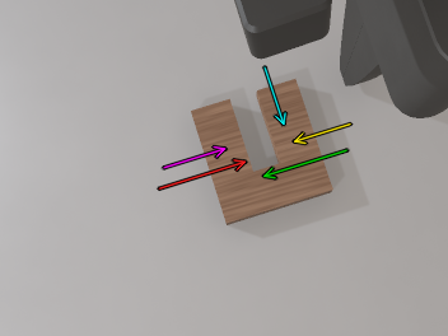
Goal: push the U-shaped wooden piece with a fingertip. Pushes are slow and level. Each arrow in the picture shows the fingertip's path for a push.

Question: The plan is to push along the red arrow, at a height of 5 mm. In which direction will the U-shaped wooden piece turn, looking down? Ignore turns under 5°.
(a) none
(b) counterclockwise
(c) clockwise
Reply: a
